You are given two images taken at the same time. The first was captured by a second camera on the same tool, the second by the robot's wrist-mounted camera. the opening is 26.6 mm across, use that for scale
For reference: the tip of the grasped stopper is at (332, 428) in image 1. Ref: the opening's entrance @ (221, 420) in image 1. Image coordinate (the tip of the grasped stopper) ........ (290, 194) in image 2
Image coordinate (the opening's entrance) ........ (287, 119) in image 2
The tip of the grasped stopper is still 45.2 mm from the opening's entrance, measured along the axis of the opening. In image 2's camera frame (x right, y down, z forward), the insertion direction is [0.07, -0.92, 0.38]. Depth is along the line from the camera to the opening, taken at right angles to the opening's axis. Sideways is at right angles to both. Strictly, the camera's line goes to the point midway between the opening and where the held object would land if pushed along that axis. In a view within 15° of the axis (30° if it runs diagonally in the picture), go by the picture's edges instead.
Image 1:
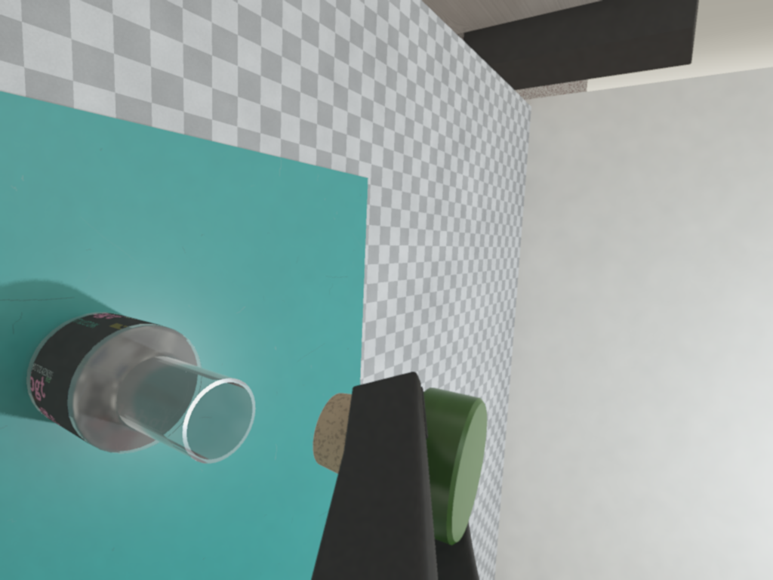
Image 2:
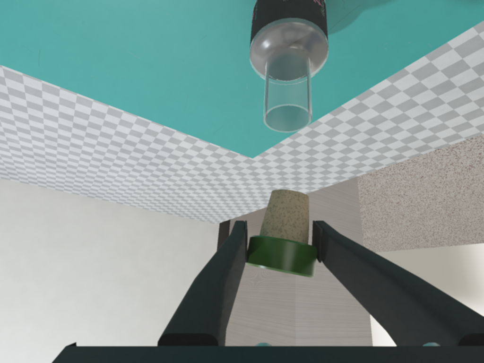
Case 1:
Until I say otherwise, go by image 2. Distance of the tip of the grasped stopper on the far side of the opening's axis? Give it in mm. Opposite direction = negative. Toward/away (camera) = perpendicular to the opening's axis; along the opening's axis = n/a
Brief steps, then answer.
Image 2: leading end at (290, 194), opening at (287, 119)
Image 1: leading end at (332, 428), opening at (221, 420)
Let g be the gap along the axis, d the offset away from image 2's camera, and s the offset to the right in image 2
s ≈ 2.0 mm
In image 2 it looks 42.4 mm out along the axis: 0.82 g + 0.57 d = 42.4
In image 1 it looks -9.6 mm across the axis (down is positive): -0.97 d - 0.23 s = -9.6
Solving: g = 45.2 mm, d = 9.4 mm
=> 9.4
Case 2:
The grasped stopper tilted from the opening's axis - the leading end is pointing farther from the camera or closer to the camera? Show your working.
If it were straight, the grasped stopper would be seen about 70° from end-on
It's seen about 76° from end-on
Its rear end leans 76 - 70 = 6° farther from the camera, so its leading end points closer to the camera
=> closer
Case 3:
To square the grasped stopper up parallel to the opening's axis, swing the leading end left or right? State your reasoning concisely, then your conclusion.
Leading end at (290, 194)
30 mm back along its center line: (282, 247)
If it were straight, that would be at (289, 247)
The difference has a component of 7.5 px left
At about 1.88 px/mm, that's 7.5 / 1.88 = 4.0 mm
Its rear end leans asin(4.0 / 30) = 8° that way, so its leading end points right
=> left
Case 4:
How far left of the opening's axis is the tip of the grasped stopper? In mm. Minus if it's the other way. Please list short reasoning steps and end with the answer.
Leading end at (290, 194), opening at (287, 119)
Gap along the axis ≈ 45.2 mm
Pushed straight in, it lands at (290, 128)
Its miss has a component of 3.3 px right
Scale that way ≈ 1.63 px/mm
Offset = 3.3 / 1.63 = 2.0 mm
=> -2.0
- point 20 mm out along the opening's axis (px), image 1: (260, 436)
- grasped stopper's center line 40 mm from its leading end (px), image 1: (462, 466)
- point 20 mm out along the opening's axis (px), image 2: (286, 148)
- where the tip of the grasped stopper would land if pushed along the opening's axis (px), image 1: (235, 394)
